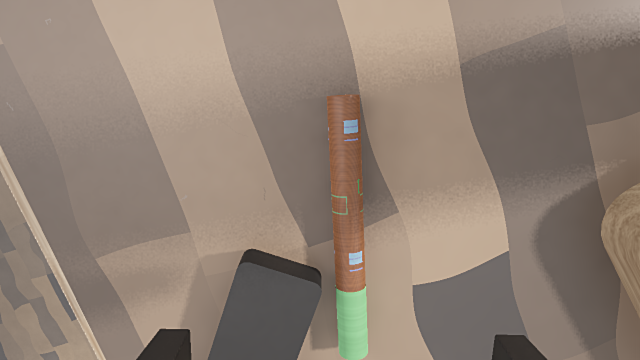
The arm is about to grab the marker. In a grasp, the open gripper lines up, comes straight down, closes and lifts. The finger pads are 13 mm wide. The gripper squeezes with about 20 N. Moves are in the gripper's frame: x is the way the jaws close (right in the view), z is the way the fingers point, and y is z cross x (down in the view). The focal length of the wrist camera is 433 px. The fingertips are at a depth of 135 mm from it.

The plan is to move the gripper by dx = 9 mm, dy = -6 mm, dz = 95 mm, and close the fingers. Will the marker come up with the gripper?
Yes.

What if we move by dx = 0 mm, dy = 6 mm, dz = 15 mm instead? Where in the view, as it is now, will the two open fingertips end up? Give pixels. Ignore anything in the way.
(203, 338) and (473, 343)

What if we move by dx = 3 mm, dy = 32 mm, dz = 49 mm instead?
(233, 345) and (448, 348)
